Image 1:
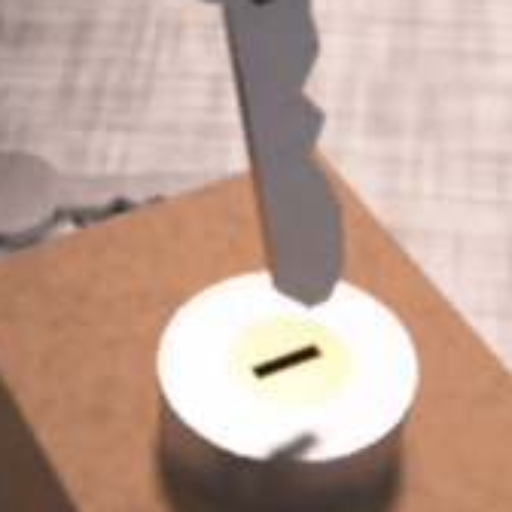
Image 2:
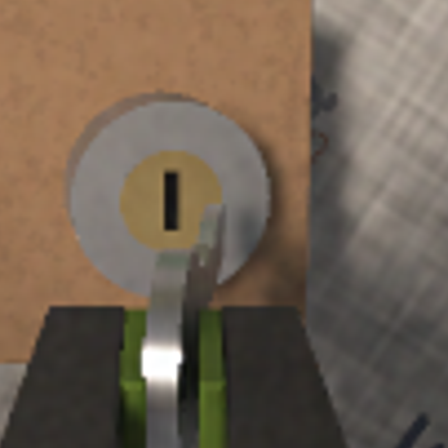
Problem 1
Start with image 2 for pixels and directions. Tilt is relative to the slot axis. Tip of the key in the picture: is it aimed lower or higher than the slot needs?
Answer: higher
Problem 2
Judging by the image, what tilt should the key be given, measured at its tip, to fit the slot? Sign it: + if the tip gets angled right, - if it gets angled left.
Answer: -17.4°
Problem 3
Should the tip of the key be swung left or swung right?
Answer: It should be swung left.
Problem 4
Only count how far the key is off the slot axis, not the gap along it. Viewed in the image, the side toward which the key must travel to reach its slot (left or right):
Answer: Left
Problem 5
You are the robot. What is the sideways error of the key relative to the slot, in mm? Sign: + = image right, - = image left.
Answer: +3.6 mm
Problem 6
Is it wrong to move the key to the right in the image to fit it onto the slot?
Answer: Yes
